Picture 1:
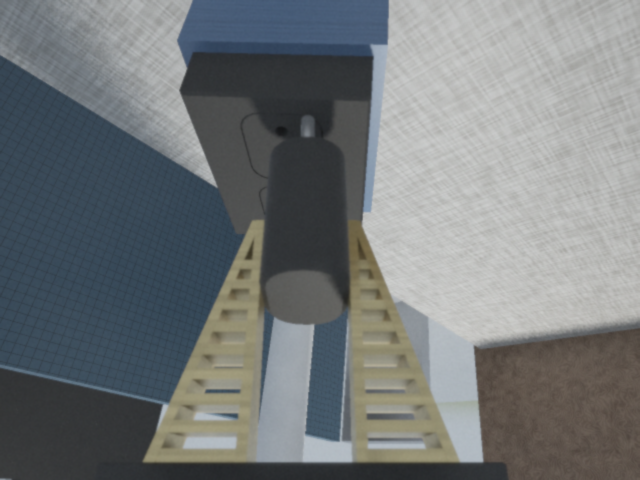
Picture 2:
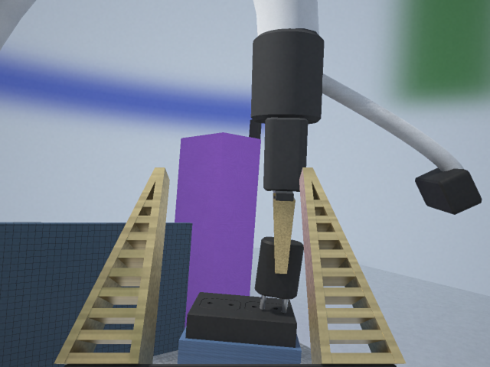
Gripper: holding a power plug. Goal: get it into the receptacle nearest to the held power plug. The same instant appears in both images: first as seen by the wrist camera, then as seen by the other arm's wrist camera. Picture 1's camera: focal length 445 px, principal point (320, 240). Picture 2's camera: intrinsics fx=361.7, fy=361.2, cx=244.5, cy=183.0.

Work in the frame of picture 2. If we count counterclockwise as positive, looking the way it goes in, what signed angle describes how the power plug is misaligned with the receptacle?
-2°
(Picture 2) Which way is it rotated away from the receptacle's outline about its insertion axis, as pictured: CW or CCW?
CW
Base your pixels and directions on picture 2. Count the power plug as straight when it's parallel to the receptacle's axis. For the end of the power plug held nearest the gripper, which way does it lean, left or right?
right
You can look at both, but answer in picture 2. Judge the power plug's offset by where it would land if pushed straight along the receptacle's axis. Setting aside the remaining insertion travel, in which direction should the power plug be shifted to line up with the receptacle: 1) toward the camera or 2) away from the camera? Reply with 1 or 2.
2
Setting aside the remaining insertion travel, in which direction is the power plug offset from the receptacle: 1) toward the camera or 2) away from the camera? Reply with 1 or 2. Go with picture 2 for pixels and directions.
1
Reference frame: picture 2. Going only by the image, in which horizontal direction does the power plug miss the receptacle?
Rightward
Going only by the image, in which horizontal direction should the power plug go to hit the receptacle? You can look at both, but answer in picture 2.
Leftward
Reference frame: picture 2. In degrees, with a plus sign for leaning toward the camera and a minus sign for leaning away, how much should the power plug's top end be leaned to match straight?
-5°
